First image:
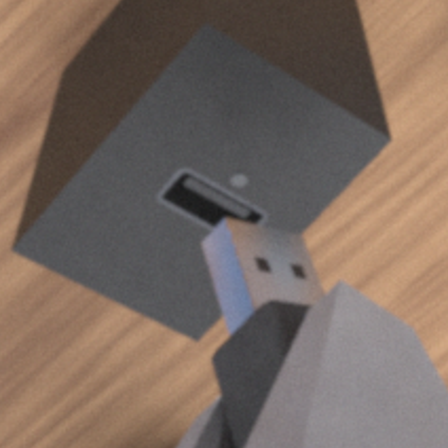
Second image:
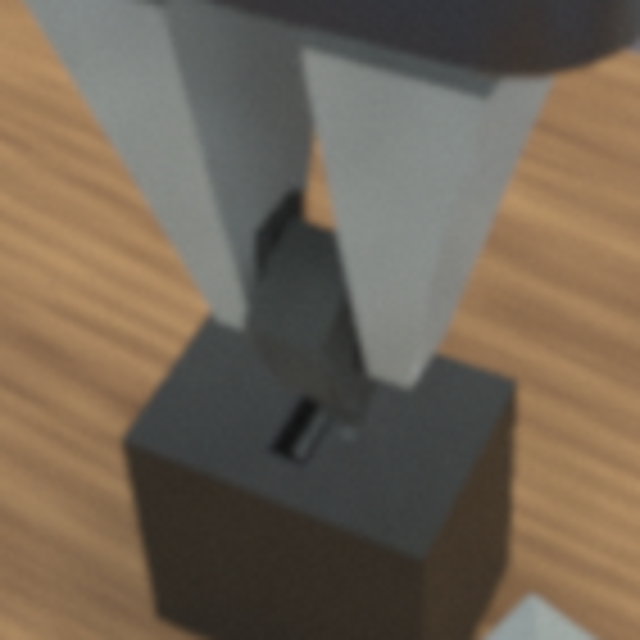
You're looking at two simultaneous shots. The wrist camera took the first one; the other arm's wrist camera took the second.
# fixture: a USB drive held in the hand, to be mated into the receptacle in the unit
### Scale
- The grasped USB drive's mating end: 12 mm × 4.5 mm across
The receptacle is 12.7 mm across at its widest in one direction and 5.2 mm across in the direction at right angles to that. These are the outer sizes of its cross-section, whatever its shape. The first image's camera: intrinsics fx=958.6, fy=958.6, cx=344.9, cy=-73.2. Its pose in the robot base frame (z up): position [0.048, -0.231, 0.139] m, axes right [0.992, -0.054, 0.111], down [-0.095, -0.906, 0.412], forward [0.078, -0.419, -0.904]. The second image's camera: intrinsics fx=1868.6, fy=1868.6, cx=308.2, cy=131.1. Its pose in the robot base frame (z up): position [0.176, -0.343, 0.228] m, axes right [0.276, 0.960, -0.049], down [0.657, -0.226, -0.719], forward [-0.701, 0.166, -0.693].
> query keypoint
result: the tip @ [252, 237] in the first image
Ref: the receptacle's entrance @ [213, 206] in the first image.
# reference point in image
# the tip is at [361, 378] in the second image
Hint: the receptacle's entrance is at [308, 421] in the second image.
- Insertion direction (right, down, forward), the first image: [-0.11, -0.41, 0.90]
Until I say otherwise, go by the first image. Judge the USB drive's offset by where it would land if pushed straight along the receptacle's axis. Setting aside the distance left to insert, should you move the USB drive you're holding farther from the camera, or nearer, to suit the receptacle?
Farther
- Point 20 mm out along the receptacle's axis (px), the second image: [300, 316]
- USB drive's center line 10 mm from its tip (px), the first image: [280, 316]
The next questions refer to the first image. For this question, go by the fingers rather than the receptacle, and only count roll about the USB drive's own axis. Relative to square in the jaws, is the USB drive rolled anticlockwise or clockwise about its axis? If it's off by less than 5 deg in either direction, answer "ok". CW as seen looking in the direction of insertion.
ok
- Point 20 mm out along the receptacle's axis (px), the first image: [210, 332]
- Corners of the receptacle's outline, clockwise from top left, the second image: [313, 377], [350, 391], [304, 466], [266, 452]
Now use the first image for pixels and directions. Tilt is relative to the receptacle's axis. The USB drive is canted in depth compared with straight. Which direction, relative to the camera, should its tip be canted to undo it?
Away from the camera
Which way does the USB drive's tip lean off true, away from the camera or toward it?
Toward
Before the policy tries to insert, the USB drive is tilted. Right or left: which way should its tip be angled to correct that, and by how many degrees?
Right, 16 degrees
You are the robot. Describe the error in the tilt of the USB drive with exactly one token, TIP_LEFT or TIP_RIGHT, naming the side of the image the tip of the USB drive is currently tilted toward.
TIP_LEFT
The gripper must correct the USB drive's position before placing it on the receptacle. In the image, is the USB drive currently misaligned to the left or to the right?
To the right
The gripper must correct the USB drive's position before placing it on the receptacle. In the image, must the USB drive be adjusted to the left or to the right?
To the left
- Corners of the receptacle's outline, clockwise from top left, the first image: [184, 170], [265, 215], [240, 241], [159, 197]
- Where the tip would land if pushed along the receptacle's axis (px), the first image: [250, 166]
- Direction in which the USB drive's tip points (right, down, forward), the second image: [0.23, 0.45, 0.86]
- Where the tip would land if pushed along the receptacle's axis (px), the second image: [364, 442]
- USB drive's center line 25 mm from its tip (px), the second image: [313, 298]
